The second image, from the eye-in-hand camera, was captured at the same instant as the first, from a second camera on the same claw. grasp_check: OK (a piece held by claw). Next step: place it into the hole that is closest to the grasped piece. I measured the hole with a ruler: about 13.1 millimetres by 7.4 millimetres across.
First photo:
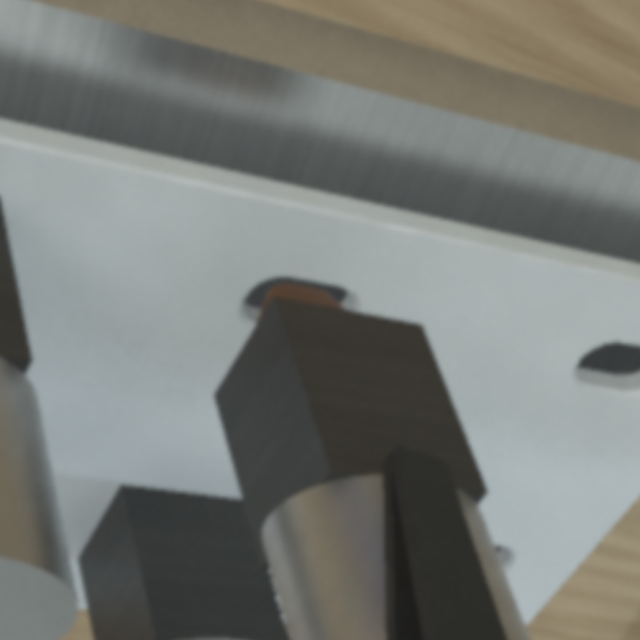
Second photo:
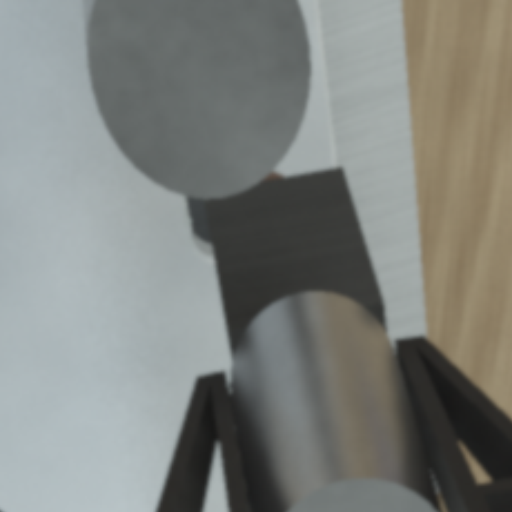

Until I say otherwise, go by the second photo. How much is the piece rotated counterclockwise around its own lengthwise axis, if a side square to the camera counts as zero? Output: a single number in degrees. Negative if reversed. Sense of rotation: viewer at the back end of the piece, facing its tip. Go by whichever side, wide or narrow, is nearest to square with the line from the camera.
-4
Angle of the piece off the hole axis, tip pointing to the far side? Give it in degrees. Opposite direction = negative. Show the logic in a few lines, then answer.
If it were straight, the piece would be seen about 35° from end-on
It's seen about 35° from end-on
Its back end leans 35 - 35 = 0°
=> 0
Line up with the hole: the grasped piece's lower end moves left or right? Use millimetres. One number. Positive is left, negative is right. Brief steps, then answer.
Tip at (271, 199), hole at (221, 215)
Gap along the axis ≈ 5.2 mm
Pushed straight in, it lands at (265, 173)
Its miss has a component of 51.1 px right
Scale that way ≈ 9.03 px/mm
Offset = 51.1 / 9.03 = 5.7 mm
=> 5.7
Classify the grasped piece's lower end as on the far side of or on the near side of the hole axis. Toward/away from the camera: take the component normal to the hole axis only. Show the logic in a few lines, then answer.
The second photo: tip at (271, 199), hole at (221, 215)
The first photo: tip at (297, 299), hole at (300, 309)
Let g be the gap along the axis, d the offset away from the second photo's camera, and s the offset to the right in the second photo
s ≈ 5.7 mm
In the second photo it looks -0.6 mm out along the axis: 0.58 g + 0.81 d - 0.02 s = -0.6
In the first photo it looks 0.0 mm across the axis (right is positive): 0.8 d + 0.61 s = 0.0
Solving: g = 5.2 mm, d = -4.3 mm
=> near side
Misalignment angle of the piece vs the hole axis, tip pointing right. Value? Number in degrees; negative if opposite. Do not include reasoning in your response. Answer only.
0
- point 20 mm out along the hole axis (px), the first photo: (347, 447)
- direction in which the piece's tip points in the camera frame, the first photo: [-0.25, -0.75, 0.62]
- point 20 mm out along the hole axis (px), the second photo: (243, 327)
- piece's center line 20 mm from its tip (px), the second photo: (298, 315)
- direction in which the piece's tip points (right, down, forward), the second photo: [-0.08, -0.63, 0.77]
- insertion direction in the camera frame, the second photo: [-0.09, -0.63, 0.77]
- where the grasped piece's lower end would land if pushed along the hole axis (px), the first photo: (286, 265)
